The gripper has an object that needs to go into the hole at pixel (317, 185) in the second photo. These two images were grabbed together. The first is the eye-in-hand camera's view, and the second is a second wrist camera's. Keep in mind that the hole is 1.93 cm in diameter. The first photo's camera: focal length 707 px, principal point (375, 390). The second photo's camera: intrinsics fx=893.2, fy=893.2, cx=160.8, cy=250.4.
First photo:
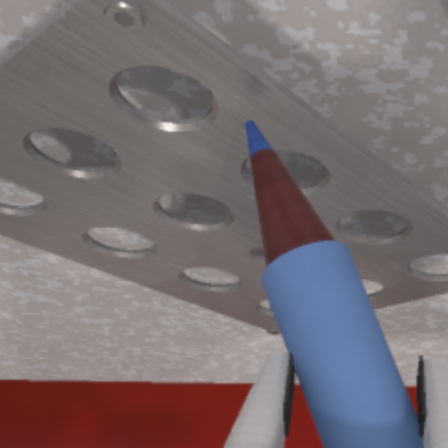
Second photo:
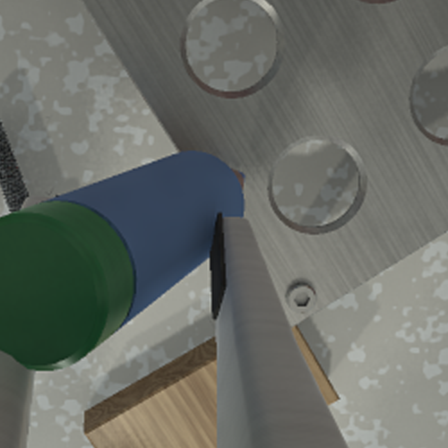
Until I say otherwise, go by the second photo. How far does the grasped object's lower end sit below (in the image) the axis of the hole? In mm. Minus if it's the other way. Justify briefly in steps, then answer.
Leading end at (240, 176), hole at (317, 185)
Gap along the axis ≈ 3.6 mm
Pushed straight in, it lands at (238, 173)
Its miss has a component of 13.1 px up in the image
Scale that way ≈ 4.59 px/mm
Offset = 13.1 / 4.59 = 2.9 mm
Final answer: -2.9

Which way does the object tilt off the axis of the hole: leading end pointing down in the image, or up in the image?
down

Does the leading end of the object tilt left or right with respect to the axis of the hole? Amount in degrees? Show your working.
Leading end at (240, 176)
50 mm back along its center line: (163, 219)
If it were straight, that would be at (289, 235)
The difference has a component of 122.4 px left
At about 6.32 px/mm, that's 122.4 / 6.32 = 19.4 mm
Its tail end leans asin(19.4 / 50) = 23° that way, so its leading end points right
Final answer: 23 deg right

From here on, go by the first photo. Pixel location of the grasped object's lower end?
(249, 122)

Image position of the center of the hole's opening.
(165, 101)

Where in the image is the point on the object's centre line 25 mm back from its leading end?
(290, 226)

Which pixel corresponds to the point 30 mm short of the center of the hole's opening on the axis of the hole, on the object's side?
(150, 235)

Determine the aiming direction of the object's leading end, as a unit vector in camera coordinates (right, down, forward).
[-0.36, -0.91, 0.20]

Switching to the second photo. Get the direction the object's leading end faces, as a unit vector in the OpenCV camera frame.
[0.33, -0.21, 0.92]

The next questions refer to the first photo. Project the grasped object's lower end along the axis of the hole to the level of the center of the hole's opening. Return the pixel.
(250, 107)

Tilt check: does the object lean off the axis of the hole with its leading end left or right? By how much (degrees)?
22 deg left
